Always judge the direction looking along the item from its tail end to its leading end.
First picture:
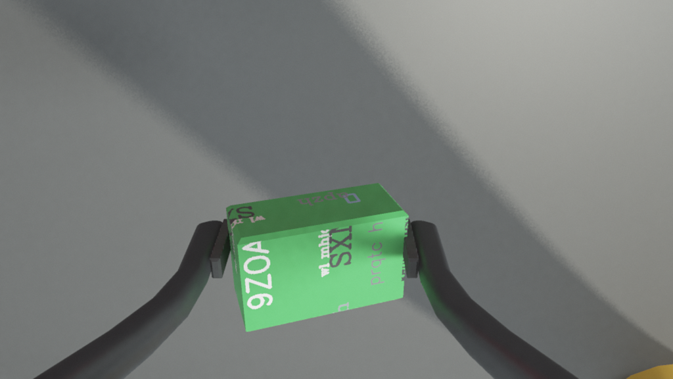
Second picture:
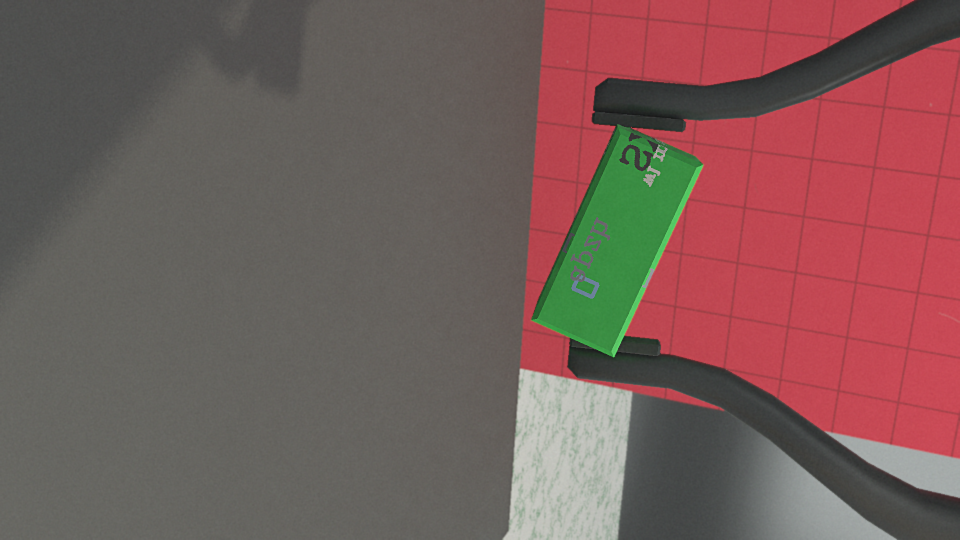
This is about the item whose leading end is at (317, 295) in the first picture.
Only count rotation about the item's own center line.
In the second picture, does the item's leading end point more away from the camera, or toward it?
toward
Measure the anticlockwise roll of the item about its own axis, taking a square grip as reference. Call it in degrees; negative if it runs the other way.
+18.4
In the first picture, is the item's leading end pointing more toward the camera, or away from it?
away
